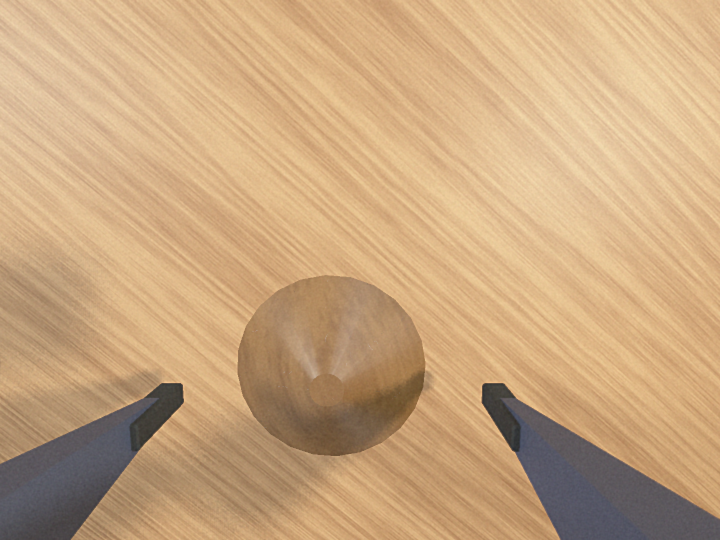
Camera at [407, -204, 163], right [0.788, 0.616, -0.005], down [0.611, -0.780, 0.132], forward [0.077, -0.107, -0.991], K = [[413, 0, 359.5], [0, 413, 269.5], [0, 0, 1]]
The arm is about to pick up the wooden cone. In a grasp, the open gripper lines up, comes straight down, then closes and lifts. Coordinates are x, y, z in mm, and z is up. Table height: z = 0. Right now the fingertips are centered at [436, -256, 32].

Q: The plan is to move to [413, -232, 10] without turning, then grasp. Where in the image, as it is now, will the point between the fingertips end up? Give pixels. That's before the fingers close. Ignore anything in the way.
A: [327, 284]

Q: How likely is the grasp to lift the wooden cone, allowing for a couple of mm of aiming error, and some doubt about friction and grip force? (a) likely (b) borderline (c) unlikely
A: c
